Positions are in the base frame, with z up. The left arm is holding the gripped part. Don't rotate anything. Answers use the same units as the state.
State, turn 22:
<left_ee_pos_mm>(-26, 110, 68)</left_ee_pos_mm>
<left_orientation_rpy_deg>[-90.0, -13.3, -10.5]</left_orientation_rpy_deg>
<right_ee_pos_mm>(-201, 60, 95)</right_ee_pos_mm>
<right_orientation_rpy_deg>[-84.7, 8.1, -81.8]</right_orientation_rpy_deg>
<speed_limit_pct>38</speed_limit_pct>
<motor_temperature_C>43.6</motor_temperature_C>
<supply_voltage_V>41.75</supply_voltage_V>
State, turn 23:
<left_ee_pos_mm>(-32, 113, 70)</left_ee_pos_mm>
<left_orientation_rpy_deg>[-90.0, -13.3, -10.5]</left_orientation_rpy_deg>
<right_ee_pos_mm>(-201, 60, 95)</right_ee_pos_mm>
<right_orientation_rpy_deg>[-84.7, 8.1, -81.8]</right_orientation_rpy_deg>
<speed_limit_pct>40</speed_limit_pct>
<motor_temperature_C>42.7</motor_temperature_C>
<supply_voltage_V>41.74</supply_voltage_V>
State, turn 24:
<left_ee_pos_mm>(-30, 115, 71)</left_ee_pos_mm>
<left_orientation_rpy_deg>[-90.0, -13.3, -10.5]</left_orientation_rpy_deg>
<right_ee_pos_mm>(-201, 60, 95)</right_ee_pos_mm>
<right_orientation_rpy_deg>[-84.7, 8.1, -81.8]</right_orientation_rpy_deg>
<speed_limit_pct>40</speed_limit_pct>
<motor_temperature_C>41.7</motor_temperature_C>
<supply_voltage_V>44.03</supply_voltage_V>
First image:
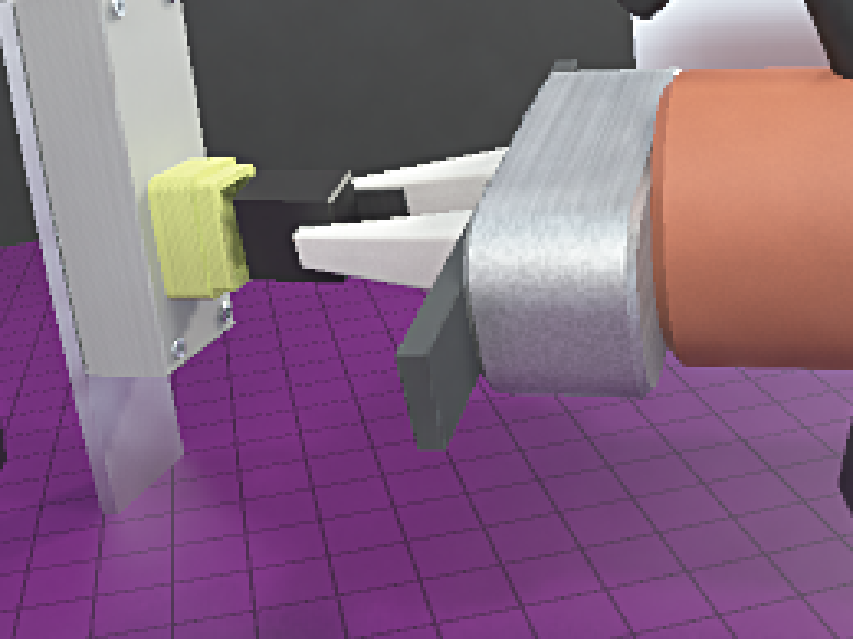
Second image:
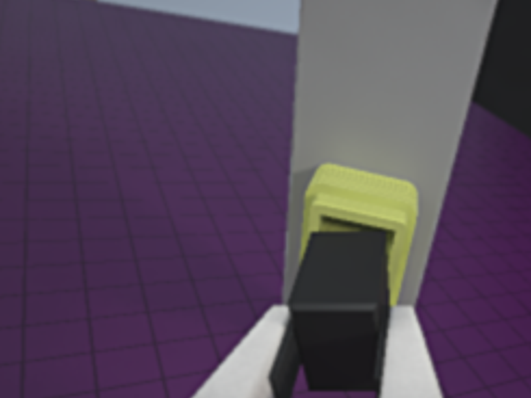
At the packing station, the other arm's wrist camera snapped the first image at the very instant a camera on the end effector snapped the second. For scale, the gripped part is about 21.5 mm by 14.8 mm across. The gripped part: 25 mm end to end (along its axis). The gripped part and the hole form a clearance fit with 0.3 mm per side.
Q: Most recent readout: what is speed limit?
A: 40%
